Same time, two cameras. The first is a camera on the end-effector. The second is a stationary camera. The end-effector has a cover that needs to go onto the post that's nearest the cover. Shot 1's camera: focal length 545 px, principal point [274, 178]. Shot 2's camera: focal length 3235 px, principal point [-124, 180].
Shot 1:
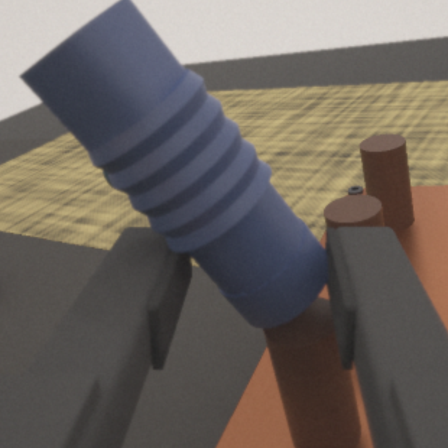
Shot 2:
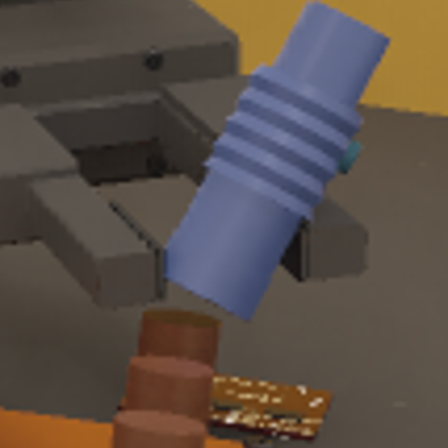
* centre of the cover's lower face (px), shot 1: [287, 286]
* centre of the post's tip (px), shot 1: [301, 320]
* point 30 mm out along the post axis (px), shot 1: [272, 189]
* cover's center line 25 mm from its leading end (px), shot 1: [214, 200]
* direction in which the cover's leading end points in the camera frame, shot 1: [0.56, 0.74, 0.38]
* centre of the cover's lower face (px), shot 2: [200, 297]
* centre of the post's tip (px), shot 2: [181, 317]
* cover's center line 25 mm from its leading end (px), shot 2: [259, 188]
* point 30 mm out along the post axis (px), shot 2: [200, 173]
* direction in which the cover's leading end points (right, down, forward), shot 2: [-0.47, 0.88, 0.01]
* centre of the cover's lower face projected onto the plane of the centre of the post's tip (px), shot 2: [197, 323]
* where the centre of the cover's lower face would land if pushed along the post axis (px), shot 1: [292, 307]
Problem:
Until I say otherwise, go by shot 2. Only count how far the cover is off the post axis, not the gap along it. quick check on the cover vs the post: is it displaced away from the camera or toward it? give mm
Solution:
toward the camera, 3.8 mm
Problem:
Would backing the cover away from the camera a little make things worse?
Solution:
No
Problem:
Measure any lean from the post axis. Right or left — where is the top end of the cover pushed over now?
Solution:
It is pushed over to the right.
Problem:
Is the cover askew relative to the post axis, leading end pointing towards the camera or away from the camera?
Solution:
towards
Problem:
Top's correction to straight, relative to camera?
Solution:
11° toward the camera.
